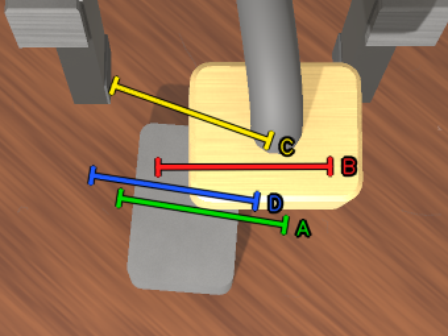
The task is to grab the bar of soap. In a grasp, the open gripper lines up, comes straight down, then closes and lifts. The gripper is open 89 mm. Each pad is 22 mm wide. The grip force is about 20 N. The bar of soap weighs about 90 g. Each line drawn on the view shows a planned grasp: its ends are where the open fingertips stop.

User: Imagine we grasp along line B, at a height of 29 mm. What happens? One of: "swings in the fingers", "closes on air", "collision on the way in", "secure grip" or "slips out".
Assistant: closes on air
